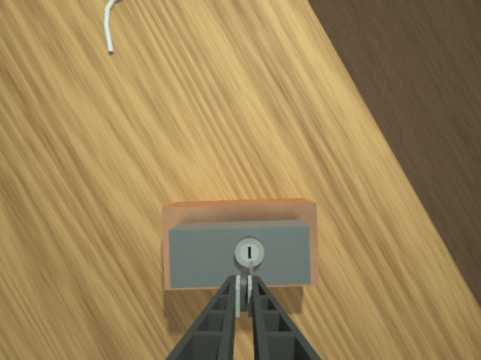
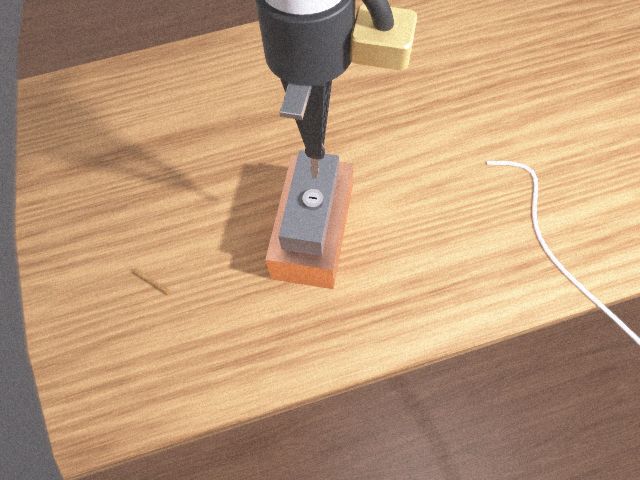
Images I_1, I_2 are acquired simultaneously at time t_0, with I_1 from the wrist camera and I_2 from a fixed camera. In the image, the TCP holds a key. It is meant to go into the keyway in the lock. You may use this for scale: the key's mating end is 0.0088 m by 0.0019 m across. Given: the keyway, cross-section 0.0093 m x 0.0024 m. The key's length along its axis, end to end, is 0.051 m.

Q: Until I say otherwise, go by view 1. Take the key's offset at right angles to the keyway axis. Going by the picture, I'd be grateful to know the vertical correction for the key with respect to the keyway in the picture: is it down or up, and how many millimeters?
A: Down, 2.7 mm
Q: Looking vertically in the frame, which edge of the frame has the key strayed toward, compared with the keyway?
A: The top edge
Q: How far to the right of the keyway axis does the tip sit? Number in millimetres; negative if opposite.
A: 0.7
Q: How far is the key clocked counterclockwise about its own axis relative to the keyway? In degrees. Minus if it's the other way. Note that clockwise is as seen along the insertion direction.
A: -2
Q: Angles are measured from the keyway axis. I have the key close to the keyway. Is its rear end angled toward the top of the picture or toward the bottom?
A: Top
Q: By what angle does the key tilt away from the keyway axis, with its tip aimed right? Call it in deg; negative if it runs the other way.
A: 6
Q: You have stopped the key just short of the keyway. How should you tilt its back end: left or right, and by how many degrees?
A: Right, 6°
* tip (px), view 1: x=251, y=266
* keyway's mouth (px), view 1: x=249, y=252
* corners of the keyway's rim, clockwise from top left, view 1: x=247, y=246, x=250, y=246, x=251, y=258, x=248, y=258
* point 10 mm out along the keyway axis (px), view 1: x=249, y=256
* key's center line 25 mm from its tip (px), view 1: x=248, y=278
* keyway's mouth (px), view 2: x=312, y=197
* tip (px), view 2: x=313, y=177
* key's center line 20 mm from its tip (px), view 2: x=314, y=165
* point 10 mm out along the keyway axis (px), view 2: x=312, y=193
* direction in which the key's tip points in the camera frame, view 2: [-0.05, 0.51, 0.86]
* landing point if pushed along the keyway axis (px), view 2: x=315, y=198
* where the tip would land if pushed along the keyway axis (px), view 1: x=250, y=249
